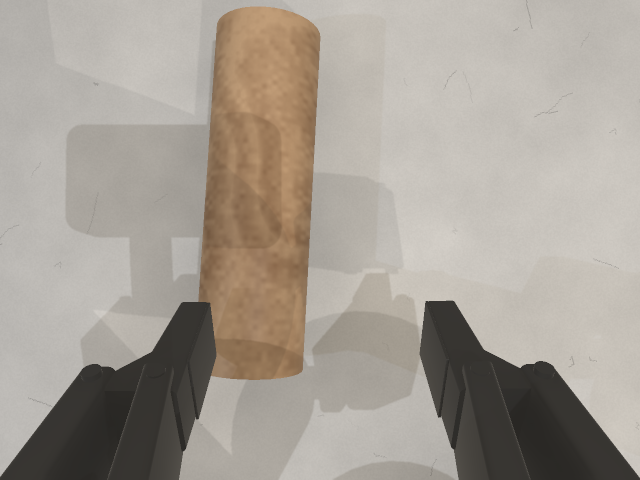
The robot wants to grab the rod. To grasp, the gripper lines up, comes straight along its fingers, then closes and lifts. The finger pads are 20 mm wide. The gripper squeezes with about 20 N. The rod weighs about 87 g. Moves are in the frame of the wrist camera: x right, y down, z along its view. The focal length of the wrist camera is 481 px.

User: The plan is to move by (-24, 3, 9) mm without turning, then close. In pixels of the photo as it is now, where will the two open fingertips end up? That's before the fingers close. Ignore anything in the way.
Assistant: (146, 333) and (343, 332)

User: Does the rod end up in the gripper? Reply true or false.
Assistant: false
